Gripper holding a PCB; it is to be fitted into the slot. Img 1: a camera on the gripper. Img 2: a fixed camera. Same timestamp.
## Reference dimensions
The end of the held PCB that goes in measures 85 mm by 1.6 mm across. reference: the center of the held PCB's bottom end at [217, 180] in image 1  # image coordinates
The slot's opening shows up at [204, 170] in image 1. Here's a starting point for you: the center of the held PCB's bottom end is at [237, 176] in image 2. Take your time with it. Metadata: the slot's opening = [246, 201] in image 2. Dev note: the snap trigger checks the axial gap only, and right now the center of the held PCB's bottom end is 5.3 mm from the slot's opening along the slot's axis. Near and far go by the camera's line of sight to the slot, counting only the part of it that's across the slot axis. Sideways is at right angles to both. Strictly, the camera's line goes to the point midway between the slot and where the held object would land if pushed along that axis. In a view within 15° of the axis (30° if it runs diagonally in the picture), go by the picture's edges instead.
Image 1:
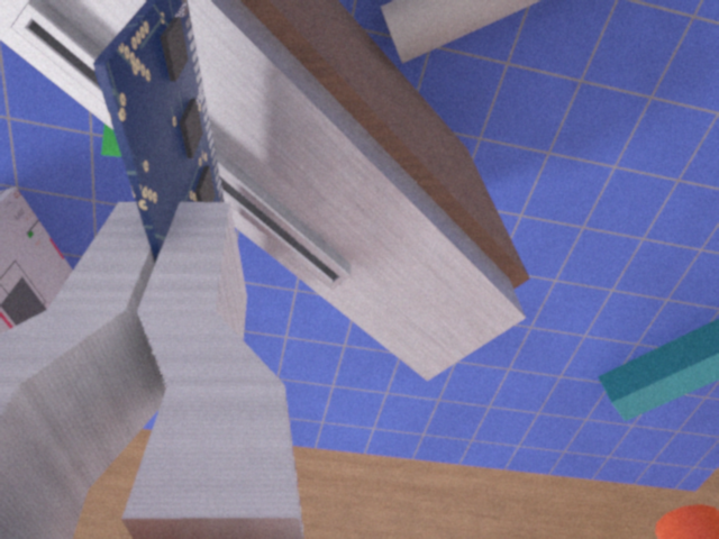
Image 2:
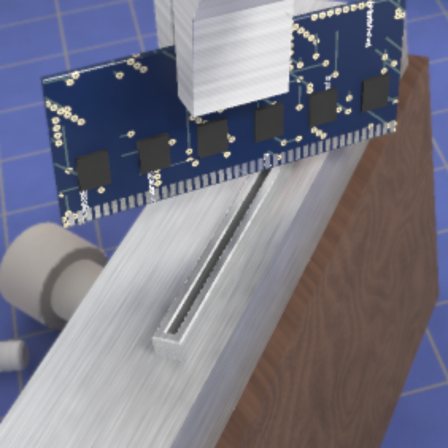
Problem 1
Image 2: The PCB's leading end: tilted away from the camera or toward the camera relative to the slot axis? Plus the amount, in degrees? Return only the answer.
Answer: toward, 0.5 deg
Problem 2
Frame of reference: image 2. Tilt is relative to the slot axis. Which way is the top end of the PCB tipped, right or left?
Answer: It's tipped right.
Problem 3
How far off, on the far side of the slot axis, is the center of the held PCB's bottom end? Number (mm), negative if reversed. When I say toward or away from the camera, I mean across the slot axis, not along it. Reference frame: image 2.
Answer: 3.6
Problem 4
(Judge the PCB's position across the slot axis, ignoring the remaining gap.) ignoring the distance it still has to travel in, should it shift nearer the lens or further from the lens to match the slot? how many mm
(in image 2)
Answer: nearer the lens, 3.6 mm
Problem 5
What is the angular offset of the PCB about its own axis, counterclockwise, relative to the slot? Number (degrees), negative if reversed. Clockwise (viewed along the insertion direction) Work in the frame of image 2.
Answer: -43.0
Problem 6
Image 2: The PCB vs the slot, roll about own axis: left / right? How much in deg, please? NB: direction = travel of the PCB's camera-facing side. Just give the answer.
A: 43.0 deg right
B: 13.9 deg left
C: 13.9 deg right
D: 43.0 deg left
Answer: D
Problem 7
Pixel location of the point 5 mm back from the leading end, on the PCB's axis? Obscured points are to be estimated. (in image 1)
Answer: [213, 193]
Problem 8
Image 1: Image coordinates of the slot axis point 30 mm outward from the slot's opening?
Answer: [174, 240]
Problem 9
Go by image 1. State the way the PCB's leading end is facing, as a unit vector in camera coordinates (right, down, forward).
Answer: [-0.01, -0.67, 0.74]
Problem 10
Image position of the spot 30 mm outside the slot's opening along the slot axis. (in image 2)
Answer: [228, 101]
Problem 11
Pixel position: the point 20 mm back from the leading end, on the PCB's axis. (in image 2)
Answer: [236, 107]
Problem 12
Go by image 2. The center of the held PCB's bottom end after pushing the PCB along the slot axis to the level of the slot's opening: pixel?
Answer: [240, 192]
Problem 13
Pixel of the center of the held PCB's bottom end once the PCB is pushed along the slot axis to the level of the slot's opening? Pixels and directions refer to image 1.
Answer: [221, 170]
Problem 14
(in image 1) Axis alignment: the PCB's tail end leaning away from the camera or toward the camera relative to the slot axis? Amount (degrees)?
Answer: away, 7.0 deg
